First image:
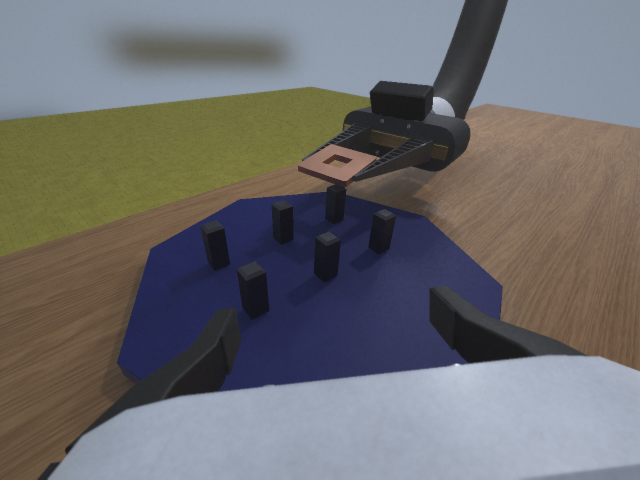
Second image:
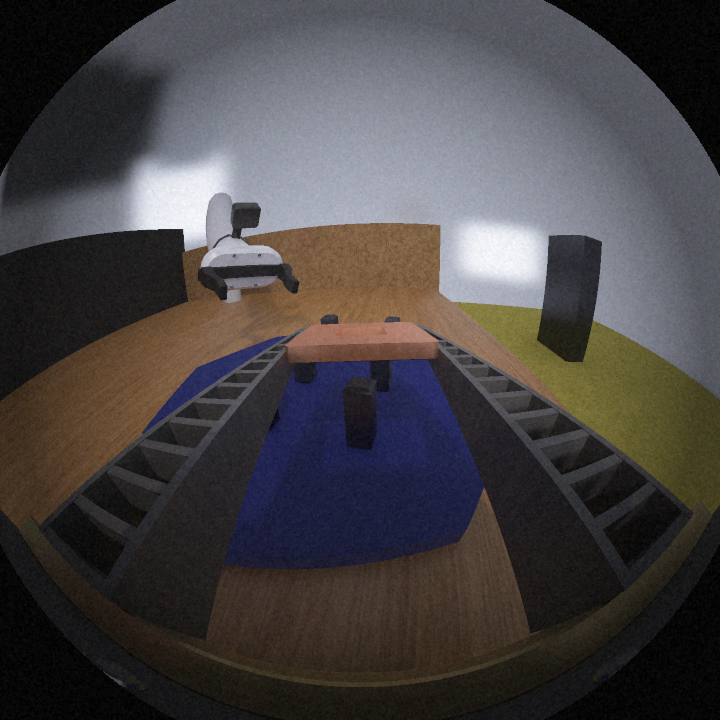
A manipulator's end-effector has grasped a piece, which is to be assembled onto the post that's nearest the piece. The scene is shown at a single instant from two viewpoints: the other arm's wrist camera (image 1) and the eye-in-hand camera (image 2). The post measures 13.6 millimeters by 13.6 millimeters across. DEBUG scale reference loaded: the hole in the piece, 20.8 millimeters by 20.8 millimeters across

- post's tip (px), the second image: [360, 382]
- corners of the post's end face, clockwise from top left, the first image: [329, 186], [337, 183], [343, 187], [336, 189]
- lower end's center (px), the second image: [361, 344]
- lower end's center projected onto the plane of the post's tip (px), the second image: [362, 382]
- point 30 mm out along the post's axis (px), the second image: [358, 321]
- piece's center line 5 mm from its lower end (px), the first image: [337, 162]
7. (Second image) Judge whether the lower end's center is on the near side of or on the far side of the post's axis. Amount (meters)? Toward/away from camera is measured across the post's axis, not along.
near side, 0.0006 m
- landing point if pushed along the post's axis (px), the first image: [336, 186]
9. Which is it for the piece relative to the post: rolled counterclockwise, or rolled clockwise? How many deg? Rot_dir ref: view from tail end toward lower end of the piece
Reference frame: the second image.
counterclockwise, 14°
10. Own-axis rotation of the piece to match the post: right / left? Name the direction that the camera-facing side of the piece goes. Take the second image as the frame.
left
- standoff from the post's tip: 0.0194 m
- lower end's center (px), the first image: [337, 167]
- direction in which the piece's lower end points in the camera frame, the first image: [0.04, 0.75, 0.66]
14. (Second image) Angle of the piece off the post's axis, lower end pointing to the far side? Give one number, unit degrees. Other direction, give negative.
-8
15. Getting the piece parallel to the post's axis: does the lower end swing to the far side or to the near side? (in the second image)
far side
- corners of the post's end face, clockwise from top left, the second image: [353, 376], [372, 378], [367, 388], [347, 386]
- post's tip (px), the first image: [336, 186]
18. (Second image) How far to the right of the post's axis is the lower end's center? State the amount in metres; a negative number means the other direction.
+0.0012
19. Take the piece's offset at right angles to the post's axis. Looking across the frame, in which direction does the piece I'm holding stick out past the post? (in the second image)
To the right.
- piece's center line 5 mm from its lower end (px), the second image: [361, 333]
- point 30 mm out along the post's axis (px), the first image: [339, 156]
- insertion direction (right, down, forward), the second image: [0.03, 0.91, 0.40]
